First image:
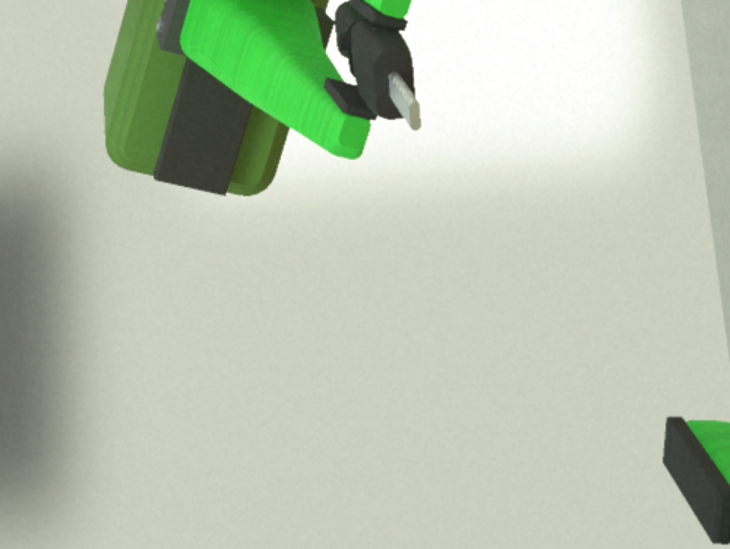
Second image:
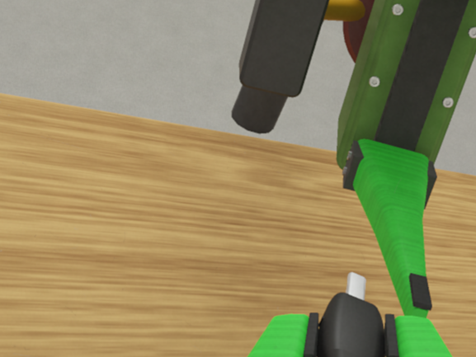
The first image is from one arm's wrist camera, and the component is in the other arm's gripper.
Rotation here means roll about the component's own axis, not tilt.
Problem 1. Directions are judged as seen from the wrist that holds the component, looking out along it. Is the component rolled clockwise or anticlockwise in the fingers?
clockwise

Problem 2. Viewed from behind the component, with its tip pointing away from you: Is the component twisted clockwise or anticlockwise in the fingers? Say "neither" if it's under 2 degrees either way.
clockwise

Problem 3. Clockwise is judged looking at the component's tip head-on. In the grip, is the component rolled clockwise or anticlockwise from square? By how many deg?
22.7 degrees anticlockwise
